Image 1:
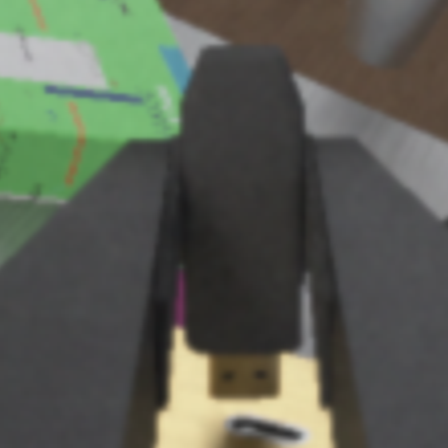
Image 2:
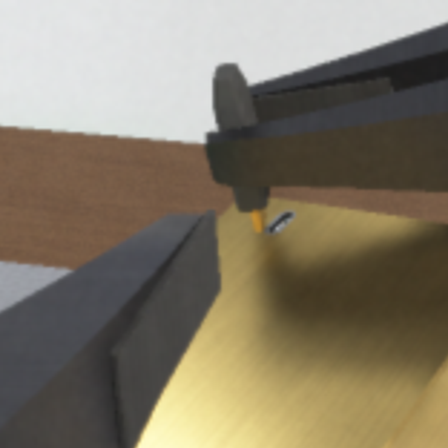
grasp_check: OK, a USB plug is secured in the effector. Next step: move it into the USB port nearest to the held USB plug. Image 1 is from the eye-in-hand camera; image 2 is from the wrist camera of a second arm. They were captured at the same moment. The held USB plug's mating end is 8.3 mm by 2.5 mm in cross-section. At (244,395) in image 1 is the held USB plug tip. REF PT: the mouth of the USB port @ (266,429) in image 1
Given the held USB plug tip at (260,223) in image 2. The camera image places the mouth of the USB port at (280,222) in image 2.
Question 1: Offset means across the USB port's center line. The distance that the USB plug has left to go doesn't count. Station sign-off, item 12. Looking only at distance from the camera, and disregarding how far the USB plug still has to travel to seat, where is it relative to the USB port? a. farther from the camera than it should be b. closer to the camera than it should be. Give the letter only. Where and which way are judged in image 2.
b

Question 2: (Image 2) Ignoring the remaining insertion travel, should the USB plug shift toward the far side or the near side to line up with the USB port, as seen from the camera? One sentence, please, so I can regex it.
It should shift toward the far side.

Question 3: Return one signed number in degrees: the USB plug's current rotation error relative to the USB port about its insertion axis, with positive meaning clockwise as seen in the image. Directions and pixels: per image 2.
-28

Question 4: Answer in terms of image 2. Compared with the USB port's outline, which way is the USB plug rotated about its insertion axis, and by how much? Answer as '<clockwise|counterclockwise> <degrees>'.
counterclockwise 28

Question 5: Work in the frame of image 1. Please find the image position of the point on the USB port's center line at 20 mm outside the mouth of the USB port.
(265,267)

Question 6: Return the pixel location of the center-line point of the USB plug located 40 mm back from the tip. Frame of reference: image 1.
(241,57)

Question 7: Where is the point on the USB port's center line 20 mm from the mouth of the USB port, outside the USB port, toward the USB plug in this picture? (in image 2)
(263,150)

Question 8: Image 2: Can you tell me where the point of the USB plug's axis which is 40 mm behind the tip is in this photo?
(225,73)

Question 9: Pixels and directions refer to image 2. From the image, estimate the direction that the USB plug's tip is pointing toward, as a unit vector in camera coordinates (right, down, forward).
[0.11, 0.88, 0.46]

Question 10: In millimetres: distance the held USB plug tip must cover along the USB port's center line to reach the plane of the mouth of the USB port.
2.0 mm

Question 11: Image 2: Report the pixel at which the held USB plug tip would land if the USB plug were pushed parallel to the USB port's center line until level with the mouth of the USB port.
(262,230)

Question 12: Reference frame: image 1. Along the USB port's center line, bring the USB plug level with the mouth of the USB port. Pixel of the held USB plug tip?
(244,411)
